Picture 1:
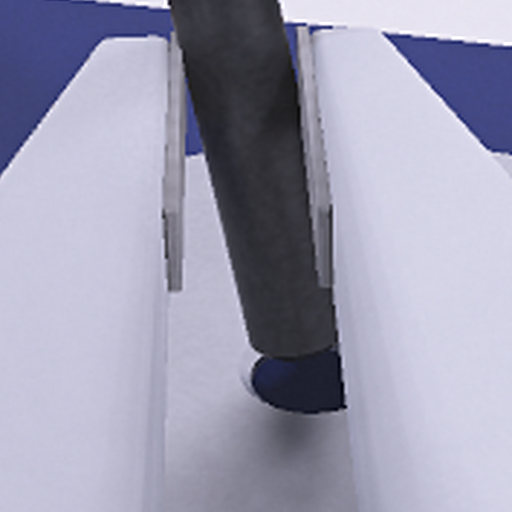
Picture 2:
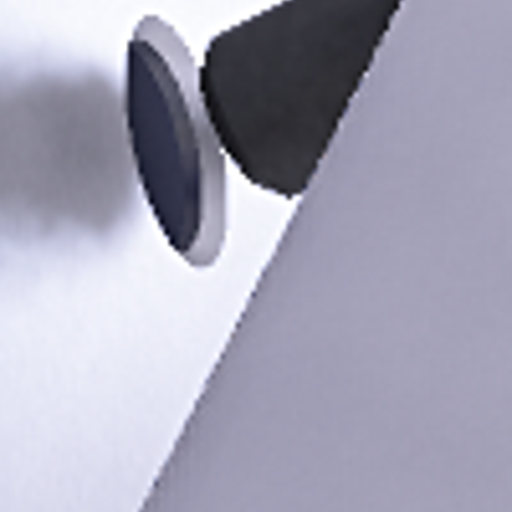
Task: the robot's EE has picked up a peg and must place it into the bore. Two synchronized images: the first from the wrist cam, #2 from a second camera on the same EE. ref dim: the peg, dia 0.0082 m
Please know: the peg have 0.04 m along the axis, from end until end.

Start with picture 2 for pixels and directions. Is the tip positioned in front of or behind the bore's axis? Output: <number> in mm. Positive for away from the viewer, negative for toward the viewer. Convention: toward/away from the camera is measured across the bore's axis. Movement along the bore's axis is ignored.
-1.2
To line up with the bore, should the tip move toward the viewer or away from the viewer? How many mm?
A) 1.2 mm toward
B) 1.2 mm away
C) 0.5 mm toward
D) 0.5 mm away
B
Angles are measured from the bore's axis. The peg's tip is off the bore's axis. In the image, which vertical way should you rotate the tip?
Up
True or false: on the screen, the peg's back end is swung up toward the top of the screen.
True
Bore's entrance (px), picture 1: (311, 367)
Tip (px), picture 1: (301, 342)
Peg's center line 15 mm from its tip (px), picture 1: (262, 172)
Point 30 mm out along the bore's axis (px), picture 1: (303, 36)
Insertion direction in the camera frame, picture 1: [0.05, 0.90, 0.44]
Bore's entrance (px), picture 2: (178, 141)
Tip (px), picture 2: (235, 126)
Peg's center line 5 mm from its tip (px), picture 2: (331, 78)
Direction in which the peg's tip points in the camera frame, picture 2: [-0.89, 0.44, 0.13]
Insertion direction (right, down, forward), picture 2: [-0.96, 0.22, 0.16]
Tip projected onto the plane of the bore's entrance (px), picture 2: (169, 141)
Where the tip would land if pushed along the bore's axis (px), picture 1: (302, 374)
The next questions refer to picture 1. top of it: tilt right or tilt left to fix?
right
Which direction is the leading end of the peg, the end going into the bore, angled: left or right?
right
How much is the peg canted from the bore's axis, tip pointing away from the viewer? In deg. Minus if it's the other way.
-9
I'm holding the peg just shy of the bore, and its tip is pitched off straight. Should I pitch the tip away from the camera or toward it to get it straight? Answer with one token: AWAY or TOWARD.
AWAY
